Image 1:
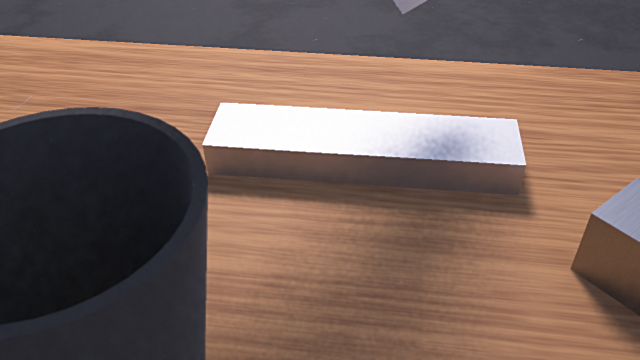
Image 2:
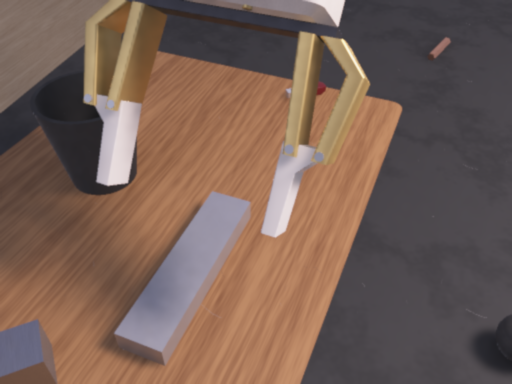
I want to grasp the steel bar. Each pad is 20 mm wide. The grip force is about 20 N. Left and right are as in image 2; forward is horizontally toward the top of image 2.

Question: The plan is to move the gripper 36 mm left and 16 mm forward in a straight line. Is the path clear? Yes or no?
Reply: Yes
